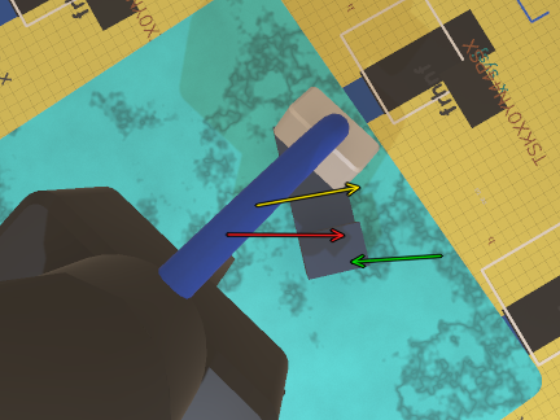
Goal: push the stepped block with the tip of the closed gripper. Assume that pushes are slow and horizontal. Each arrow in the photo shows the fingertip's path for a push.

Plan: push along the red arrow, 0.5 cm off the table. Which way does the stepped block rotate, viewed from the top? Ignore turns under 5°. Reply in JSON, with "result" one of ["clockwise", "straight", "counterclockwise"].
{"result": "counterclockwise"}
